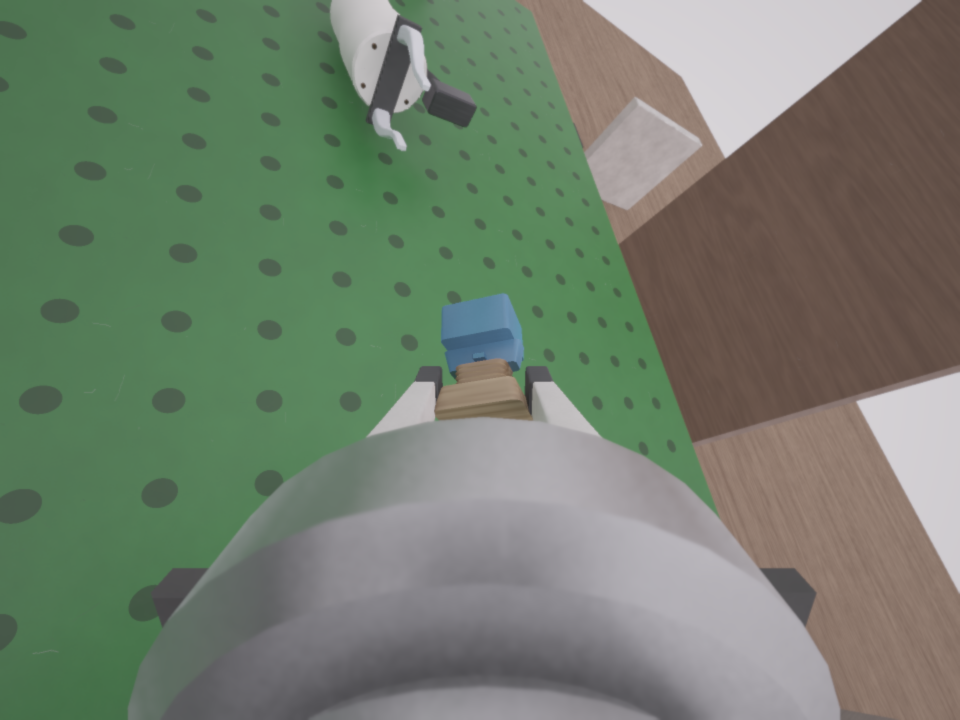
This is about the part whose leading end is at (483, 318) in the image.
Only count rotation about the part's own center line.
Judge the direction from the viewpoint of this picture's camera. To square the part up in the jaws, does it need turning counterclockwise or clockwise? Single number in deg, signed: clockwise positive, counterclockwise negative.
17
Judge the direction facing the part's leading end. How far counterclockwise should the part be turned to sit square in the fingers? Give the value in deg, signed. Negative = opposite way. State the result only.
17
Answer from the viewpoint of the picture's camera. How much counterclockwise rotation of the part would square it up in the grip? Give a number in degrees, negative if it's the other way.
-17
